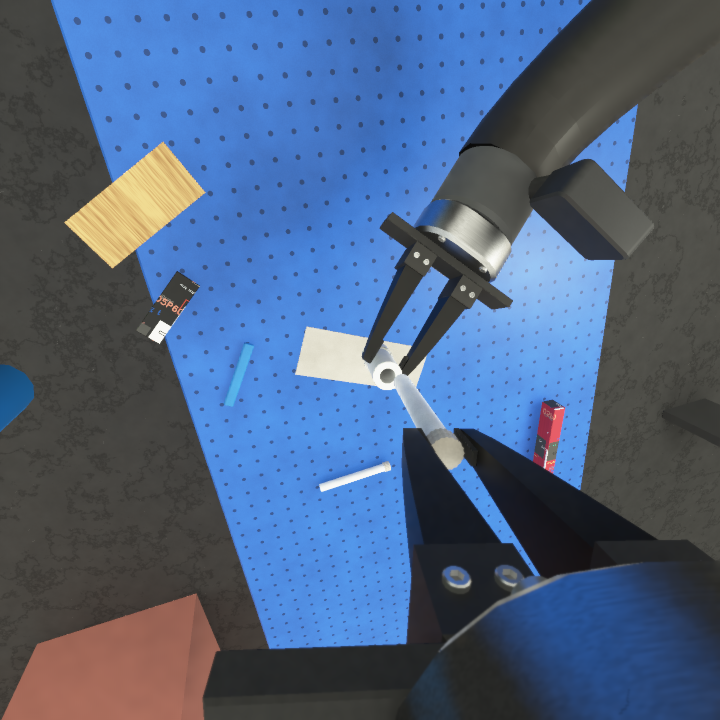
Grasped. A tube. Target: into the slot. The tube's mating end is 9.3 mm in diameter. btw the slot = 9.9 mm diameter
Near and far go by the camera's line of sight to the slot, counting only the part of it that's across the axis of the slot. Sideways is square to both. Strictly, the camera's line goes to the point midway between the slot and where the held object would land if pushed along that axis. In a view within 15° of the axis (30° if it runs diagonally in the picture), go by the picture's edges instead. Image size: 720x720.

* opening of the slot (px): (387, 376)
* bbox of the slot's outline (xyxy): [379, 368, 395, 383]
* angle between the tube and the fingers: 2.5°
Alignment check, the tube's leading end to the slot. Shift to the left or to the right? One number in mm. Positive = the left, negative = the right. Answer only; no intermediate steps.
5.2
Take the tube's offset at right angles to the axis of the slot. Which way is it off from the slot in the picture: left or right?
Right
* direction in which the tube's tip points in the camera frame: [-0.03, -0.19, 0.98]
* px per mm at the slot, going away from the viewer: 1.5
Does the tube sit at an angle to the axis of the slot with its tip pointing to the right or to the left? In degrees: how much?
0.7° right
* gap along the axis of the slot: 27.7 mm
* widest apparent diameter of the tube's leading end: 15 px
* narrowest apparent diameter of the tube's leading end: 14 px
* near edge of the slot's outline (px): (383, 369)
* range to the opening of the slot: 23.9 cm
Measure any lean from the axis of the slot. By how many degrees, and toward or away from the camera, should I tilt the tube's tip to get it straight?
2.4 degrees, toward the camera.
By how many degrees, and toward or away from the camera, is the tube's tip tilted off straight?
2.4 degrees, away from the camera.
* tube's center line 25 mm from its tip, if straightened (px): (411, 396)
